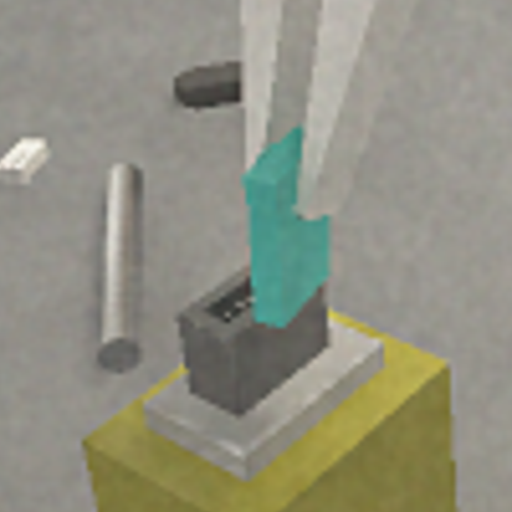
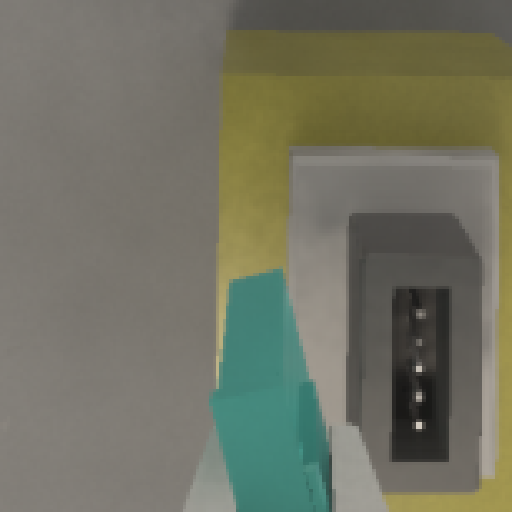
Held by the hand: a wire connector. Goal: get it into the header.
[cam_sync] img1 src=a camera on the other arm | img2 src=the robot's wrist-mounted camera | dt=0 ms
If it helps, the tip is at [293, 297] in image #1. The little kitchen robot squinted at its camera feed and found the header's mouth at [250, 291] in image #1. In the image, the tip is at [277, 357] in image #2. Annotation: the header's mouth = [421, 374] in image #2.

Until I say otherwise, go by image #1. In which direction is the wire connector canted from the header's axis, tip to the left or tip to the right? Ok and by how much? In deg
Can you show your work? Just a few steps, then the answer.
Tip at [293, 297]
20 mm back along its center line: [289, 197]
If it were straight, that would be at [281, 199]
The difference has a component of 7.5 px to the right
At about 6.11 px/mm, that's 7.5 / 6.11 = 1.2 mm
Its rear end leans asin(1.2 / 20) = 3° that way, so its tip points to the left
Answer: 3° left

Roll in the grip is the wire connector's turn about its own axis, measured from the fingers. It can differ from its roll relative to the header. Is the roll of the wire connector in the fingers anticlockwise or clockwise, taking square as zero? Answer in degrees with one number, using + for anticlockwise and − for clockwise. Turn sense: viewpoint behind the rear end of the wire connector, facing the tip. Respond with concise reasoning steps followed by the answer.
Across its tip, its midline runs from [279, 293] to [308, 301]
Square in the fingers, that would run from [281, 292] to [306, 303]
So it's rolled about 14° anticlockwise
Answer: +14

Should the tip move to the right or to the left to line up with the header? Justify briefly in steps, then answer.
Tip at [293, 297], header at [250, 291]
Gap along the axis ≈ 7.9 mm
Pushed straight in, it lands at [298, 334]
Its miss has a component of 41.5 px to the right
Scale that way ≈ 5.65 px/mm
Offset = 41.5 / 5.65 = 7.3 mm
Answer: left

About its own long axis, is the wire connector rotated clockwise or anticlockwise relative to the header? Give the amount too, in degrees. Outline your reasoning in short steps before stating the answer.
Across its tip, its midline runs from [279, 293] to [308, 301]
Matched to the header, that would run from [281, 291] to [305, 303]
So it's rolled about 15° anticlockwise
Answer: 15° anticlockwise

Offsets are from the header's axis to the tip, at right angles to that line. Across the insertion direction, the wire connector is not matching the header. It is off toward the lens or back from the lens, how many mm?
Toward the lens, 14.8 mm.

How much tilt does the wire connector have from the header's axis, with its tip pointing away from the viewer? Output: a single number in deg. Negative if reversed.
-1

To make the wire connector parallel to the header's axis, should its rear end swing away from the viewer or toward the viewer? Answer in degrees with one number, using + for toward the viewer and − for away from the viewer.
+1

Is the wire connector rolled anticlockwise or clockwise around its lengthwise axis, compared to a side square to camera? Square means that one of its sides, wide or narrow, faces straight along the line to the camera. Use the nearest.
clockwise
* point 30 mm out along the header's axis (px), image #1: [231, 149]
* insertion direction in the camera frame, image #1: [0.06, 0.86, 0.51]
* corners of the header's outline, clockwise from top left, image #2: [393, 287], [451, 287], [449, 462], [391, 462]
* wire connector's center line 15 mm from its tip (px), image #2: [276, 429]
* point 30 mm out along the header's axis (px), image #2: [468, 510]
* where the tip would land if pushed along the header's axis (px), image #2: [275, 330]
